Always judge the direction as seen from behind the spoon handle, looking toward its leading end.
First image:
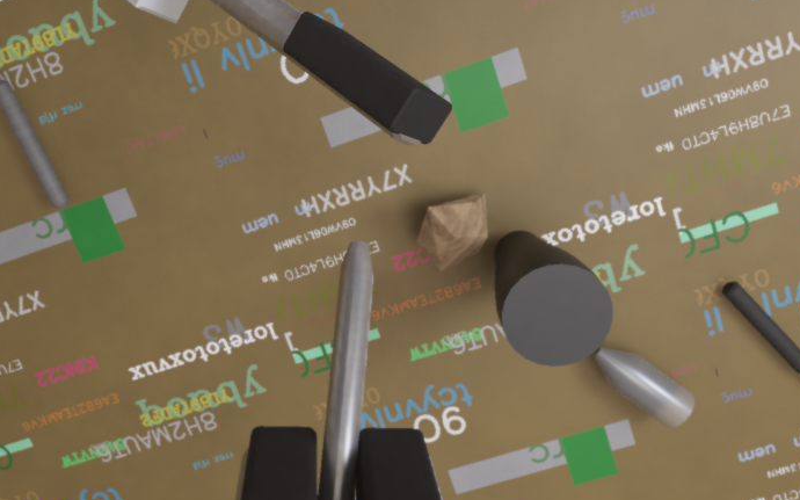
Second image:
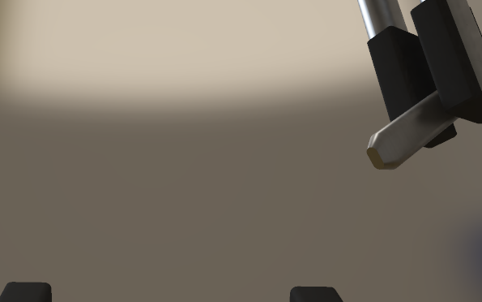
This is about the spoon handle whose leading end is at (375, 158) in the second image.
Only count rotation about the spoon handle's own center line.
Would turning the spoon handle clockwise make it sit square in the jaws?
Yes

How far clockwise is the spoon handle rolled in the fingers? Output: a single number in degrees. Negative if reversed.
-7

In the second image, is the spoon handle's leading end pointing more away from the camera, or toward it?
Toward
